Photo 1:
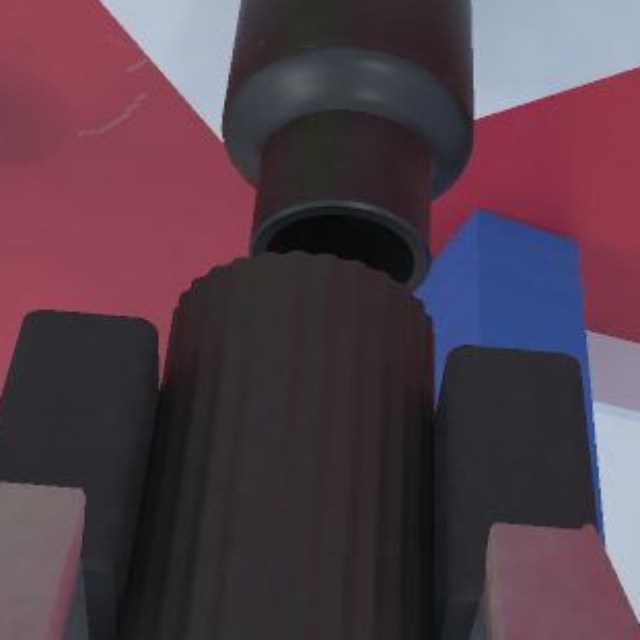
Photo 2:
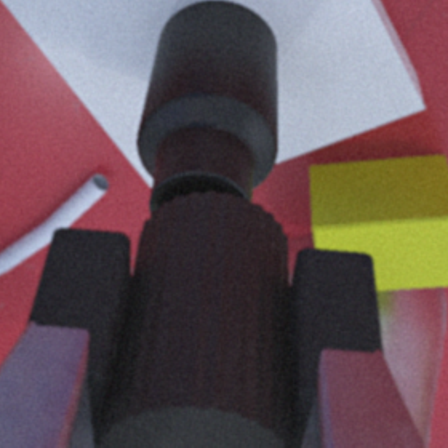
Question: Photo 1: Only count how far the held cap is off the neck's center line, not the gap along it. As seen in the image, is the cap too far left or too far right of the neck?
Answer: Too far left
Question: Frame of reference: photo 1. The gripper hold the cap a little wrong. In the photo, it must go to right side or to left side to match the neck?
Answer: Right side
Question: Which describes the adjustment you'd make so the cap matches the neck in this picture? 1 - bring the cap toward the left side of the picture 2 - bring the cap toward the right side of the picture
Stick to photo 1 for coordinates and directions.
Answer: 2
